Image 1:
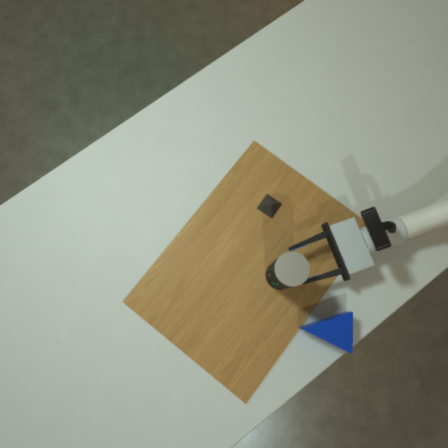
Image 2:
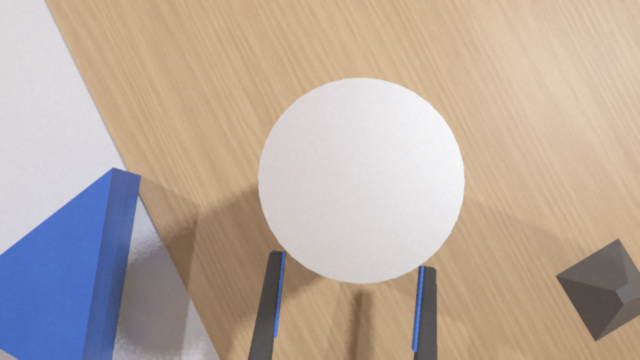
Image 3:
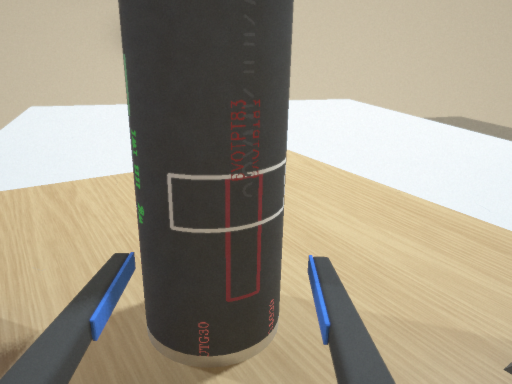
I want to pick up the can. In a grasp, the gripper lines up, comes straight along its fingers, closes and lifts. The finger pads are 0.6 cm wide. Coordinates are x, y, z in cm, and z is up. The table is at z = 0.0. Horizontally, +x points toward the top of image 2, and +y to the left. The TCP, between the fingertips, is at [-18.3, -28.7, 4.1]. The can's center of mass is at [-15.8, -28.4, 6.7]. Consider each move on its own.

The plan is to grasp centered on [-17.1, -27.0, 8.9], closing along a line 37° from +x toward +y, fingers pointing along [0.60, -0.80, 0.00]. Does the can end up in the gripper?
No.

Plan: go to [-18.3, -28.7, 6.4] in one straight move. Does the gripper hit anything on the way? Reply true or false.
false

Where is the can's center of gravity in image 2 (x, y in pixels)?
[348, 193]

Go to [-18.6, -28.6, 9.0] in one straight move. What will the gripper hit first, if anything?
Nothing
